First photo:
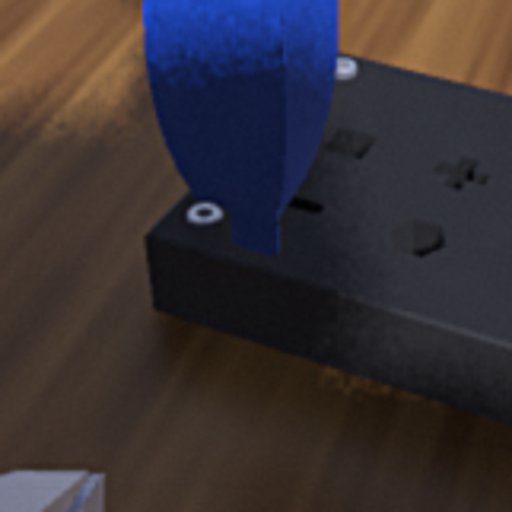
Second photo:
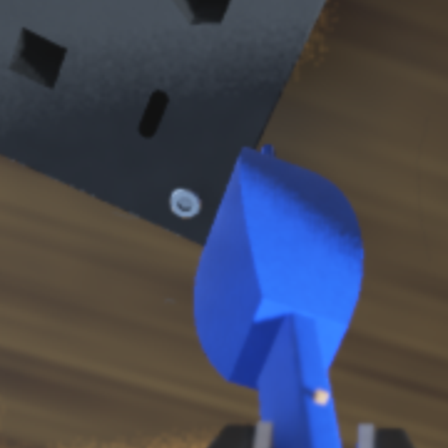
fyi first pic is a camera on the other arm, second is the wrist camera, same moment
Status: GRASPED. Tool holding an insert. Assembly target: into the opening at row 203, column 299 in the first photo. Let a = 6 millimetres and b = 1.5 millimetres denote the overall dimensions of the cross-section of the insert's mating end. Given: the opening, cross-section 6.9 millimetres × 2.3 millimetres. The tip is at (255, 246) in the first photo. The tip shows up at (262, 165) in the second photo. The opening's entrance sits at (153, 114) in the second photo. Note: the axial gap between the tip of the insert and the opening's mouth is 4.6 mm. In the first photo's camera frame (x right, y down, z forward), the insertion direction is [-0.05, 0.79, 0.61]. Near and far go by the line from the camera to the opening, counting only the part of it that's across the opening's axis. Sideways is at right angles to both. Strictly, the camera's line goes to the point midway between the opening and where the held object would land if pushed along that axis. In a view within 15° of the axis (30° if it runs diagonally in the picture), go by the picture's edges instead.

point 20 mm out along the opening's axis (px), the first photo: (294, 70)
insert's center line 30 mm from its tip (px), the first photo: (245, 43)
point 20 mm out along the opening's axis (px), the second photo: (124, 174)
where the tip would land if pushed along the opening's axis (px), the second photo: (265, 151)
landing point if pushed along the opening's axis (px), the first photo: (257, 276)
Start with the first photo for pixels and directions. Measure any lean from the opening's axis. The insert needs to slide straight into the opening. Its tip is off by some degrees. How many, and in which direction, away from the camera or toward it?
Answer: 8 degrees, away from the camera.
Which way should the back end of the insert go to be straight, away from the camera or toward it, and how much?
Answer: Away from the camera, 8 degrees.
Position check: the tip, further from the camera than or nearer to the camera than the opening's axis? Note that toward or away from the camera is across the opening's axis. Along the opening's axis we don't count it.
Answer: nearer
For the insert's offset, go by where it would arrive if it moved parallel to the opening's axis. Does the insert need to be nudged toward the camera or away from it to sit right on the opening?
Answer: Away from it
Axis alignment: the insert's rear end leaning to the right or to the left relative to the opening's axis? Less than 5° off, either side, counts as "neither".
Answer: neither
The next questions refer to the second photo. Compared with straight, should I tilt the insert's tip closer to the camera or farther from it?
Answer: Closer to the camera.
